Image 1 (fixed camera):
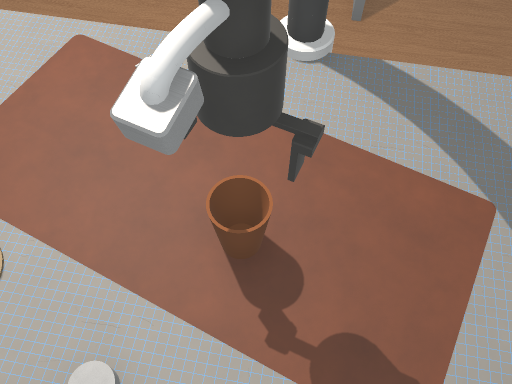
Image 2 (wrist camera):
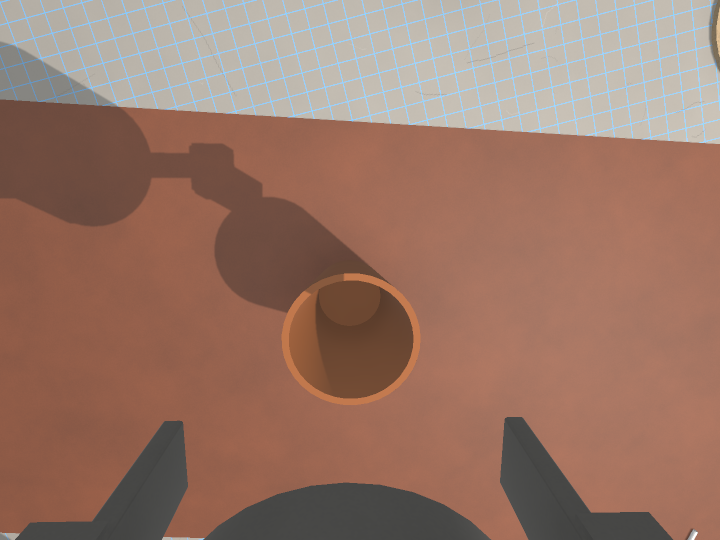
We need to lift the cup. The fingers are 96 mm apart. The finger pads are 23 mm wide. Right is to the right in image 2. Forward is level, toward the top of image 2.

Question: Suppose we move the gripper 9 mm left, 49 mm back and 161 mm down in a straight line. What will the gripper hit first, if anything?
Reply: The cup
